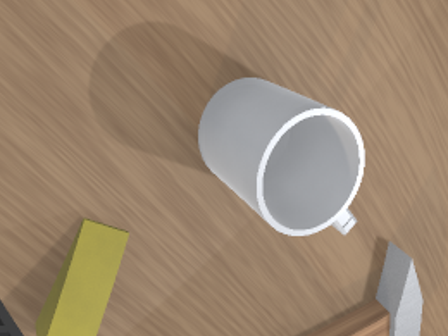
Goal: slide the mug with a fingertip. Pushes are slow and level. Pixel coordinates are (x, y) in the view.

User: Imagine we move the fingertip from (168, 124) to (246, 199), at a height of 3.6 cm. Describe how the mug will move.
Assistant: It slides, and turns counterclockwise by about 35° (seen from above).
